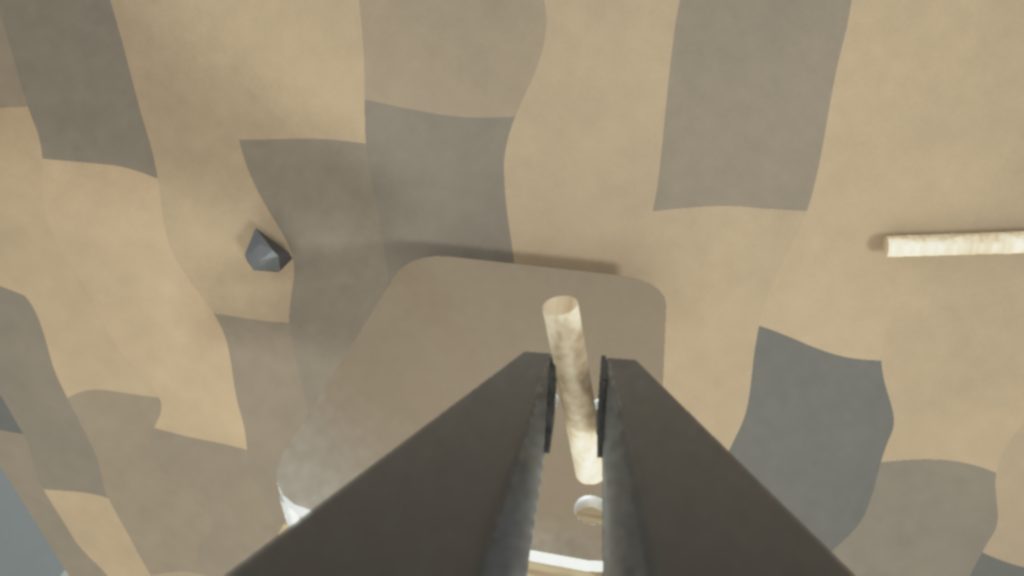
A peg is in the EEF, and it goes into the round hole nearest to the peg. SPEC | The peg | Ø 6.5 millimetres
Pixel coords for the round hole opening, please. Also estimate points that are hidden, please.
[591, 510]

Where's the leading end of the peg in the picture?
[591, 472]

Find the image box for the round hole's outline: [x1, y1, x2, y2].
[575, 496, 607, 523]

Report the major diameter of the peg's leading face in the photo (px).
31 px

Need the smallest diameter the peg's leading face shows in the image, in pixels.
23 px

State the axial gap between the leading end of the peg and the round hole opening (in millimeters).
12.6 mm

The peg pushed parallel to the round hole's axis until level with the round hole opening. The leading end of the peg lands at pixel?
[587, 510]

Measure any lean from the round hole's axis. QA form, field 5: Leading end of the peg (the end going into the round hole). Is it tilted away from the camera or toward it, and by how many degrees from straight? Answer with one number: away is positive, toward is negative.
-2°

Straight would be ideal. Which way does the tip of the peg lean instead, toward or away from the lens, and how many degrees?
Toward the lens, 2°

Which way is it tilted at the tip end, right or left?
right

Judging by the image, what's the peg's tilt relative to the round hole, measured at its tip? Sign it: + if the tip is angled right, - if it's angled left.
11°

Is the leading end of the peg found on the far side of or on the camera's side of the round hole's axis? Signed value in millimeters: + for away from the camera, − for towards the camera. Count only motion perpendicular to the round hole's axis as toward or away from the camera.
-0.3
